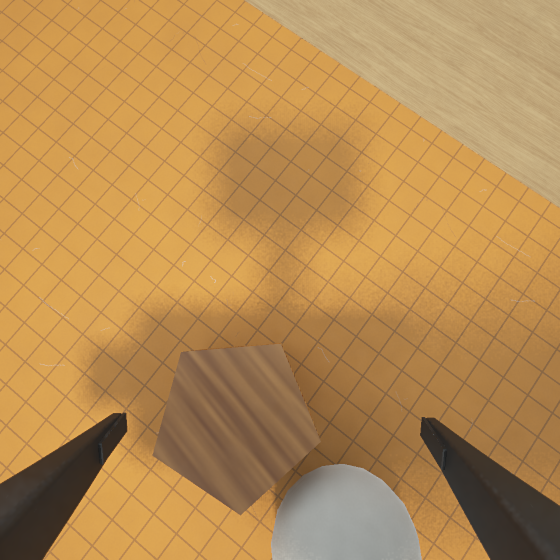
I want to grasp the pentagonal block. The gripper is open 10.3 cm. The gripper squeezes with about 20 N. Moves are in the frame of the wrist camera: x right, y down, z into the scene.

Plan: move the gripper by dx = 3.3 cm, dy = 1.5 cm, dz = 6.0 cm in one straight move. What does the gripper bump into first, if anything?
The pentagonal block

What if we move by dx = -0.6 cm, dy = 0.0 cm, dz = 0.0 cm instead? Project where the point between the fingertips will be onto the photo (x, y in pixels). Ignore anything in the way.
[255, 423]

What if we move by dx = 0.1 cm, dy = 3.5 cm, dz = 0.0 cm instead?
[275, 524]

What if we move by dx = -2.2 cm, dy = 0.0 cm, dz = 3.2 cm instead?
[225, 394]

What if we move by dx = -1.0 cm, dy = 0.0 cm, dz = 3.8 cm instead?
[252, 390]

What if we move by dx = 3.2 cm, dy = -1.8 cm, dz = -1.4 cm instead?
[374, 384]

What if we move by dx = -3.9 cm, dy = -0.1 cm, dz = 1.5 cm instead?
[175, 405]
